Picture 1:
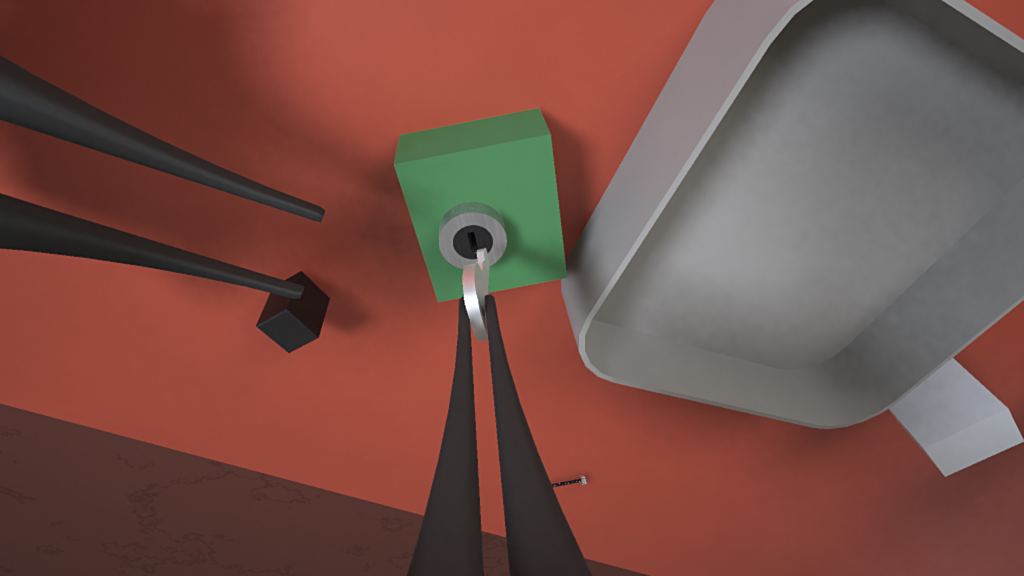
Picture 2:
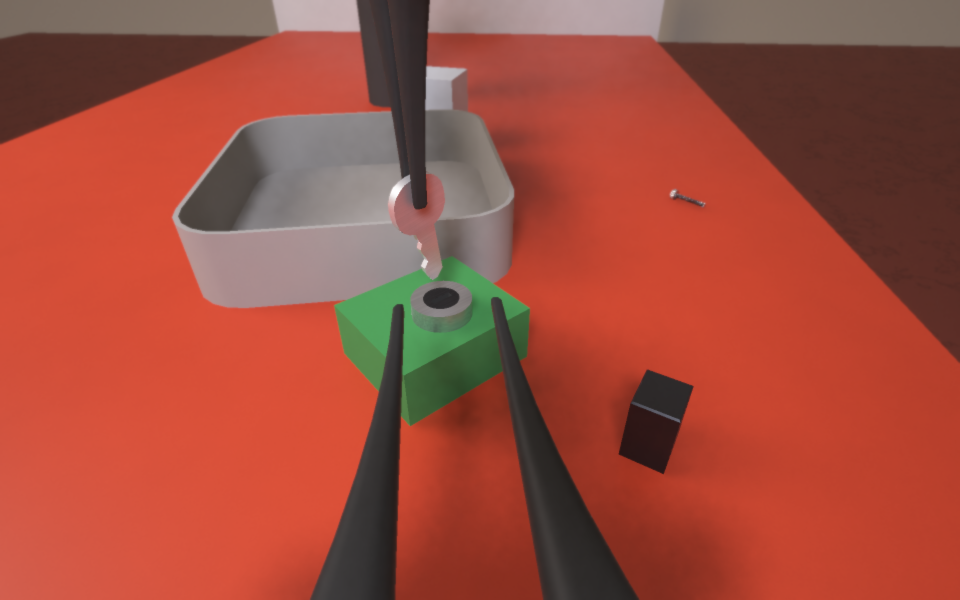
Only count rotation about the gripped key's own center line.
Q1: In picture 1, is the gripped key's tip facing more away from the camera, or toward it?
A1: Away
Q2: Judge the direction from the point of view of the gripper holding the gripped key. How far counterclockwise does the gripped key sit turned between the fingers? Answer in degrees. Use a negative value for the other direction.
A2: 11.0
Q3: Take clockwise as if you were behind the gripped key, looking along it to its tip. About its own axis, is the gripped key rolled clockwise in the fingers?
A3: No
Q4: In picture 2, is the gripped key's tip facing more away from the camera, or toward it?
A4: Away
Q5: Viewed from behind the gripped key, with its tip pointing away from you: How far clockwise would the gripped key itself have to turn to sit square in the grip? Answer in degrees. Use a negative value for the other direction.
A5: 11.0
